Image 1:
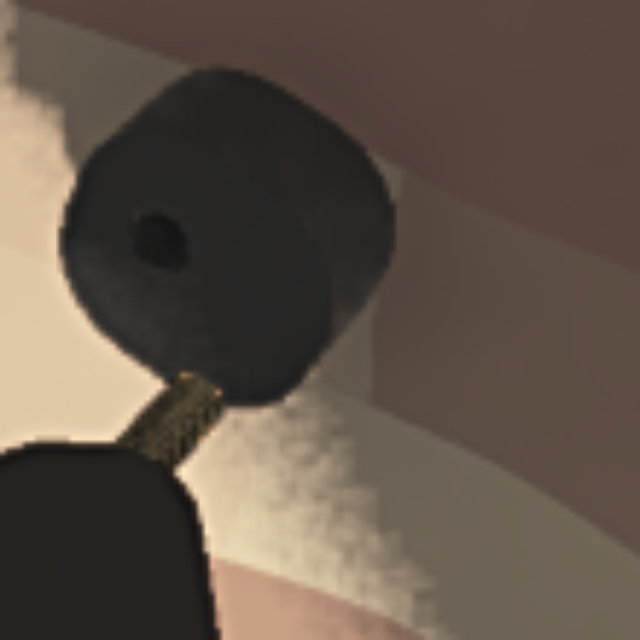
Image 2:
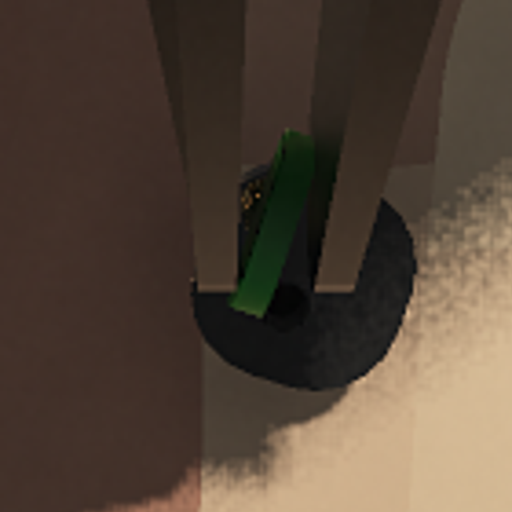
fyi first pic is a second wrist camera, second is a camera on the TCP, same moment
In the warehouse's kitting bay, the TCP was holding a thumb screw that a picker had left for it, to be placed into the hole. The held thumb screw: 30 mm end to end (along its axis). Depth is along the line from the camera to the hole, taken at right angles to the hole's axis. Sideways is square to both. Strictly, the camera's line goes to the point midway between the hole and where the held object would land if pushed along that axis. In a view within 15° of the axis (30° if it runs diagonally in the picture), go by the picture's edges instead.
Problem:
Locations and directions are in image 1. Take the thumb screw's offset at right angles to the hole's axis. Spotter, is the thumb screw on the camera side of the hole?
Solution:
Yes
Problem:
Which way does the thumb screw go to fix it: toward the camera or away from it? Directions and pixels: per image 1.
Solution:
Away from the camera, 11.7 mm.
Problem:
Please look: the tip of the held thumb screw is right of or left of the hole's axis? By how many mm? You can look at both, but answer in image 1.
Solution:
right, 12.7 mm
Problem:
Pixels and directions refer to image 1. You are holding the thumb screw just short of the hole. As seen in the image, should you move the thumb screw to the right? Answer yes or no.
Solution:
No
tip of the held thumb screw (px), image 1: (196, 399)
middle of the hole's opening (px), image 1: (159, 243)
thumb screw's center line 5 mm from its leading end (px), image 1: (167, 431)
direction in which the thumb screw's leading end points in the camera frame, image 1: [0.53, -0.53, 0.66]
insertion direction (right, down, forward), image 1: [0.53, -0.53, 0.66]
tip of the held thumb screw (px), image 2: (265, 202)
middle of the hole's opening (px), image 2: (284, 307)
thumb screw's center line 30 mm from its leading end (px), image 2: (275, 230)
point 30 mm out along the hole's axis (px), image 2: (296, 350)
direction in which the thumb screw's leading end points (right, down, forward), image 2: [0.00, -0.16, 0.99]
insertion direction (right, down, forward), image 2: [0.00, -0.16, 0.99]
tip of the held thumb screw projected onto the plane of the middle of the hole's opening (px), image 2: (259, 186)
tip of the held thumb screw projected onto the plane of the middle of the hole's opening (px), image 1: (312, 270)
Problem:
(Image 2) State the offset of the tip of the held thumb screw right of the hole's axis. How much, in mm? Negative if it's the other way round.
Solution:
-3.6
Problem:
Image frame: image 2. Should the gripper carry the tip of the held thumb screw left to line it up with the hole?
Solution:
no
